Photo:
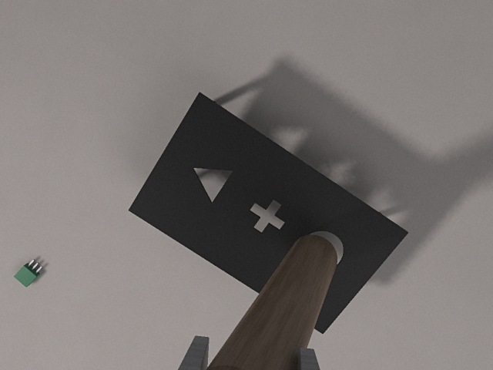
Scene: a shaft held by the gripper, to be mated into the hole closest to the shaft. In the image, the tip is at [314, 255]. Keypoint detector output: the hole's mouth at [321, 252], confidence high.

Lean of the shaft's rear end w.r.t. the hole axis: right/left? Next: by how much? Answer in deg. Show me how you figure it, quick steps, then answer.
Tip at [314, 255]
50 mm back along its center line: [290, 302]
If it were straight, that would be at [326, 308]
The difference has a component of 34.2 px left
At about 2.47 px/mm, that's 34.2 / 2.47 = 13.8 mm
Its rear end leans asin(13.8 / 50) = 16° that way, so its tip points right
So: Left, 16°

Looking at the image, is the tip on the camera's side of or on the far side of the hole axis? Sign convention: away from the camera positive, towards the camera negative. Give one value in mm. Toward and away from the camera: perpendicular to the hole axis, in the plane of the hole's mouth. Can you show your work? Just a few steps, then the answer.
Tip at [314, 255], hole at [321, 252]
Gap along the axis ≈ 11.0 mm
Pushed straight in, it lands at [312, 247]
Its miss has a component of 6.5 px towards the camera
Scale that way ≈ 1.67 px/mm
Offset = 6.5 / 1.67 = 3.9 mm
So: -3.9

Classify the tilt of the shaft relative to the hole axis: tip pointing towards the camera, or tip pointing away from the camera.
Away
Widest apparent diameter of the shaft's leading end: 42 px
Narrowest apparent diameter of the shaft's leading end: 37 px
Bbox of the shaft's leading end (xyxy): [294, 236, 335, 274]
